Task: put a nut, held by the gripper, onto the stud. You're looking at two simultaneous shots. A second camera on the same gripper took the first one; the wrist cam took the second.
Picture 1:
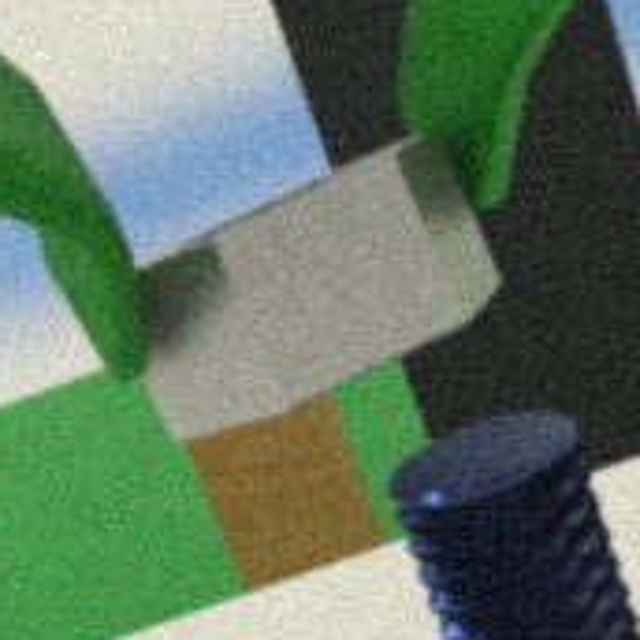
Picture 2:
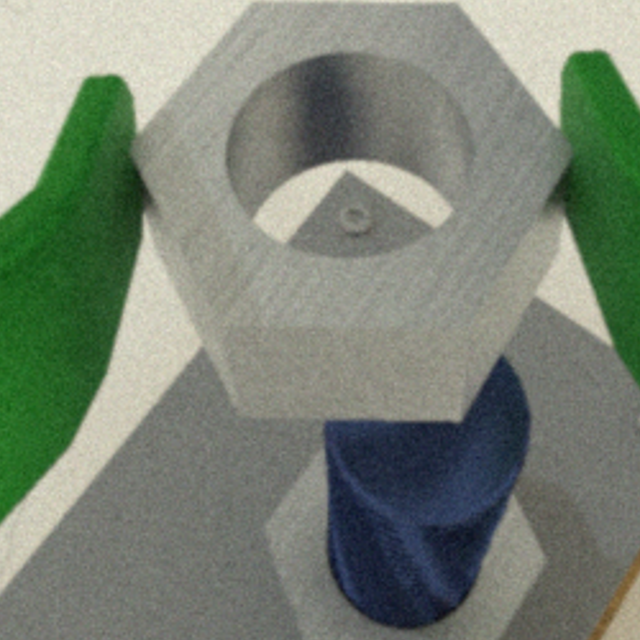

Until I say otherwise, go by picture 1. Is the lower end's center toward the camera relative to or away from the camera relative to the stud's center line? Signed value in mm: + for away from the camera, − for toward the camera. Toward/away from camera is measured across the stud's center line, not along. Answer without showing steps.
8

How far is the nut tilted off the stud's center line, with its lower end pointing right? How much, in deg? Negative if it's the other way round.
4

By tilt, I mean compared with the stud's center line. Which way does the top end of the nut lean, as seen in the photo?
Left

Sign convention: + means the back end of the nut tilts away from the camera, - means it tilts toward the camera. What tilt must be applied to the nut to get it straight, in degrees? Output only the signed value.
-7

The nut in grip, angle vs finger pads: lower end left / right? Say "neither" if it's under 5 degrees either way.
neither
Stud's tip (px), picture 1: (477, 452)
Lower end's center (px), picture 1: (340, 363)
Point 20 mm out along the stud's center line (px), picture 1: (391, 208)
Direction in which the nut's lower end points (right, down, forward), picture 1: [0.41, 0.88, 0.24]
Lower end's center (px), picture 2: (354, 253)
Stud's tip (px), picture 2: (428, 415)
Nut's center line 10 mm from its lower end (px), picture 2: (350, 178)
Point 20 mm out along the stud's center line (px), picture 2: (445, 324)
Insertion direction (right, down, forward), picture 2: [0.01, 0.55, 0.83]
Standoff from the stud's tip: 9 mm
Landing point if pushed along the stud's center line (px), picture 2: (353, 295)
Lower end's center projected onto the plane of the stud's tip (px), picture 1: (376, 459)

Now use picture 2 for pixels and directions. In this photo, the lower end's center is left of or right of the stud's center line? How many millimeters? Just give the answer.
Left, 7 mm

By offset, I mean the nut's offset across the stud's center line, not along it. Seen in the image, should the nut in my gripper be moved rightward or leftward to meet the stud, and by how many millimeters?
Rightward, 7 mm

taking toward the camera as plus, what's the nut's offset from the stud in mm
-9 mm

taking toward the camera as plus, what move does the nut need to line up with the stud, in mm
+9 mm
